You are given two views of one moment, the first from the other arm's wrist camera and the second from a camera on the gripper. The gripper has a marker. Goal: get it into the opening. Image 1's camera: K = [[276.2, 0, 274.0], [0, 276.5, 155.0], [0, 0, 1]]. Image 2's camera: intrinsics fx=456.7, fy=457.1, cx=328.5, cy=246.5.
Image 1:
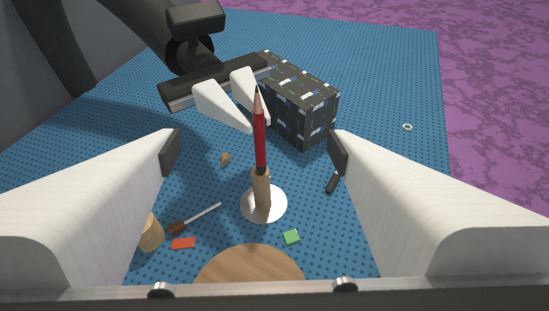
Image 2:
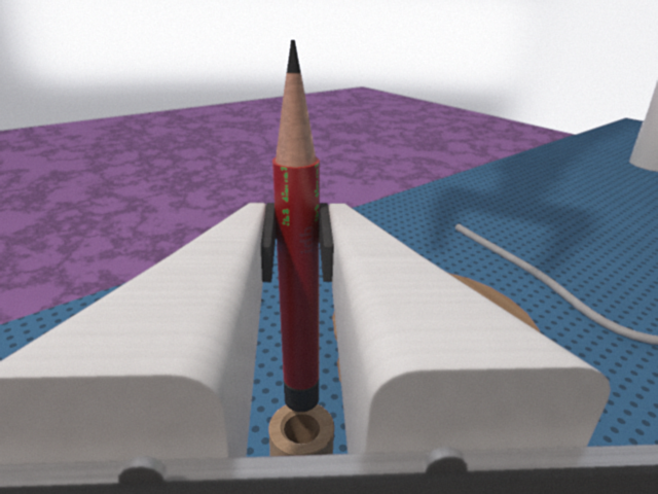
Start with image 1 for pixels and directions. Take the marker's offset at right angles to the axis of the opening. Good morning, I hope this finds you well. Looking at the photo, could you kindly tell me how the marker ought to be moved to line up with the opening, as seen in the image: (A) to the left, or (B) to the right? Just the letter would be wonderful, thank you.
A
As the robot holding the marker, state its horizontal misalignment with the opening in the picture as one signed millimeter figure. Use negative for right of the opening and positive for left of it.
-2.0 mm
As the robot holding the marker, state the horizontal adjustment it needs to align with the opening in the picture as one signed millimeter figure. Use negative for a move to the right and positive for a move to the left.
+2.0 mm
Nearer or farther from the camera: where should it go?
farther
